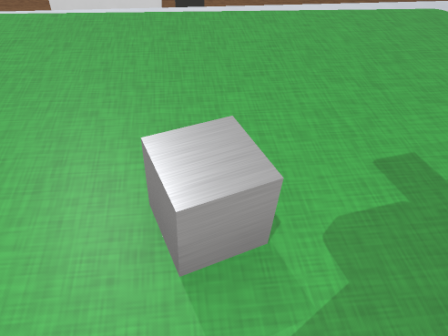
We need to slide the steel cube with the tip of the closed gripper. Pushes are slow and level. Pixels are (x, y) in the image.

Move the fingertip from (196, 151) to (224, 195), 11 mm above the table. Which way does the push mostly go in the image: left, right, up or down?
down

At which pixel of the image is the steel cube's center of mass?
(207, 193)

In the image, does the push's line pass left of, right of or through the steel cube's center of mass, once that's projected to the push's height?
Right of it

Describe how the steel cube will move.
It slides, and turns clockwise by about 35° (seen from above).
